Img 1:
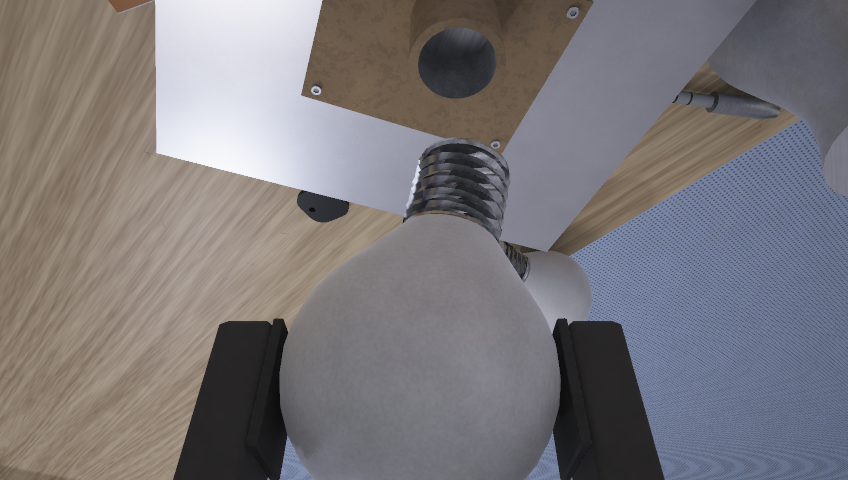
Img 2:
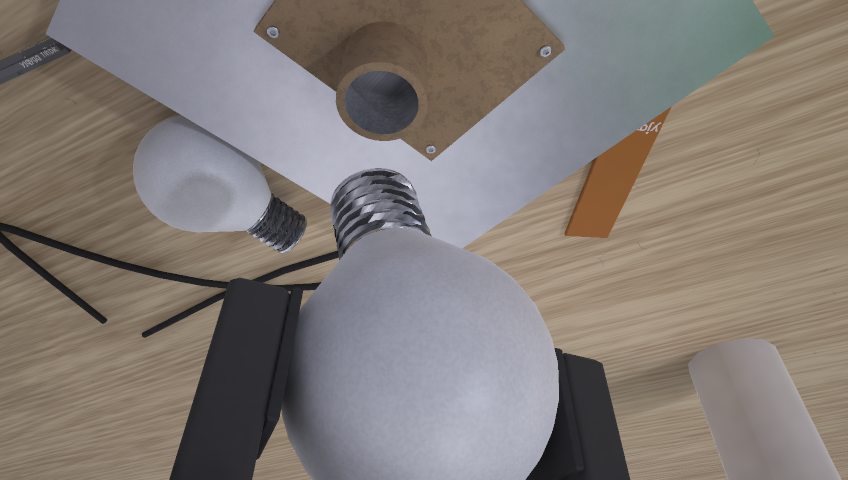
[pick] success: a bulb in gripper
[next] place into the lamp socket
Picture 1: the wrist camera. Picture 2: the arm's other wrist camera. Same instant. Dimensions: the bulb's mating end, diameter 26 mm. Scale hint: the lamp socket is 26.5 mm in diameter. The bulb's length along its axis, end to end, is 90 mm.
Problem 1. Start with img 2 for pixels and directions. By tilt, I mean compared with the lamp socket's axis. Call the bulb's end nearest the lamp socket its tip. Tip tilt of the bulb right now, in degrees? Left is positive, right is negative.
+13°
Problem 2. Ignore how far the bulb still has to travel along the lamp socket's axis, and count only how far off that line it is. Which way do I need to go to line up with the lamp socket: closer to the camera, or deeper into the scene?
Deeper into the scene.
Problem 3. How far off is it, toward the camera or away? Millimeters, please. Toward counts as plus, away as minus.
+1.0 mm
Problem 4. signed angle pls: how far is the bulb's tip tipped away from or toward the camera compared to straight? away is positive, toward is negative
+5°
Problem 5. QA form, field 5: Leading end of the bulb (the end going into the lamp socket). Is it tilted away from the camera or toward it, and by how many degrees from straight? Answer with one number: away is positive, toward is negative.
5°
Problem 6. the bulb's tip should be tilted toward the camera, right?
yes
